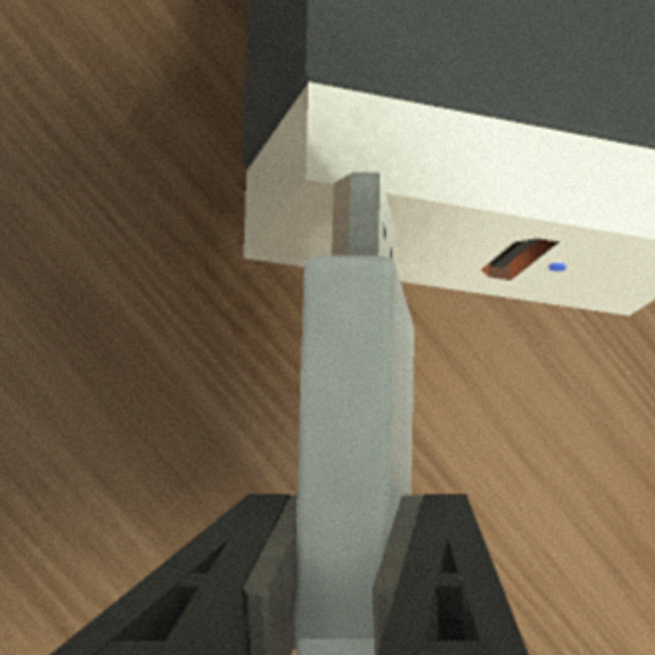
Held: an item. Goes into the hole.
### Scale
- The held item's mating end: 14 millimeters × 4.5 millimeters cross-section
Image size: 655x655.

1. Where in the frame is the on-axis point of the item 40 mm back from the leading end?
(354, 622)

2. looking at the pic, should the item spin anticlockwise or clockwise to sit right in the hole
clockwise

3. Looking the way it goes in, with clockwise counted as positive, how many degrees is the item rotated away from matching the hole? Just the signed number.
-25

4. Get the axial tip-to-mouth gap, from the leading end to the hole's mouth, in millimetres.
7.0 mm

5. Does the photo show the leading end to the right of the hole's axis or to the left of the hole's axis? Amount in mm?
Left, 15.7 mm

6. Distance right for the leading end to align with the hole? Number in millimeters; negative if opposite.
15.7

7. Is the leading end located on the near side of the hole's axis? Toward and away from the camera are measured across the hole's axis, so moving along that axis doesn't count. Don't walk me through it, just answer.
Yes

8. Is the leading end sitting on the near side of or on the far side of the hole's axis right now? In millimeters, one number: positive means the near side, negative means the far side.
33.4

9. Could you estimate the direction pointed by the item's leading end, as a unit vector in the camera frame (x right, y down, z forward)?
[0.00, -0.98, 0.19]

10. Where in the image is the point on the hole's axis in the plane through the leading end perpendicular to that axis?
(515, 317)

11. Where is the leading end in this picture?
(364, 200)

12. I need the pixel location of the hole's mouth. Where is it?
(516, 258)

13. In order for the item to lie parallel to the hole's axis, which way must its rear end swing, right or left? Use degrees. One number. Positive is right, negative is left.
0
